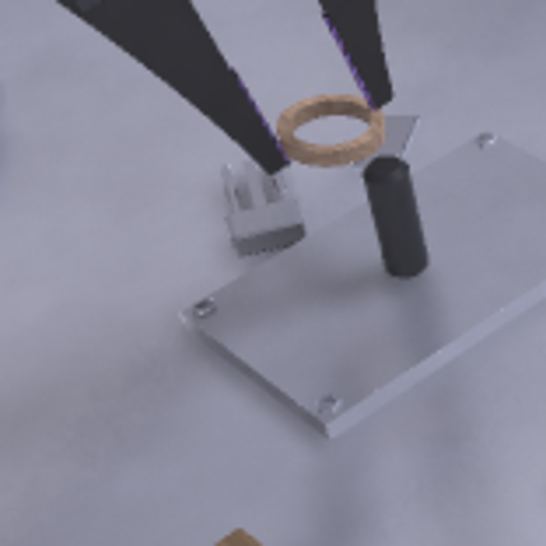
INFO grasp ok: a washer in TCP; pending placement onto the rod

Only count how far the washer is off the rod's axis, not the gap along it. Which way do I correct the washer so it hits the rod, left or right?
right
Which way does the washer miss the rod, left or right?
left
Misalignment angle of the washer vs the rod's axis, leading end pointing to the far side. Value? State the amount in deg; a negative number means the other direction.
-1
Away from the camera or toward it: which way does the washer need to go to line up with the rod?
toward
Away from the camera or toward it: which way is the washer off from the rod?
away
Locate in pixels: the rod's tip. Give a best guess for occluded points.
(384,164)
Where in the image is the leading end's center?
(332,137)
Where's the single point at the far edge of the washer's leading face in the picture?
(326,110)
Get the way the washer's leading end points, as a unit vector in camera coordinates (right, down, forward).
[-0.01, 0.74, 0.67]
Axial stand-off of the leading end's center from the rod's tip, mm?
5.6 mm
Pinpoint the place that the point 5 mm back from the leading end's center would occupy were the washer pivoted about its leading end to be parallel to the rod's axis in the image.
(329,123)
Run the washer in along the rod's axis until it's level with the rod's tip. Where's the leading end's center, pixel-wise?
(336,153)
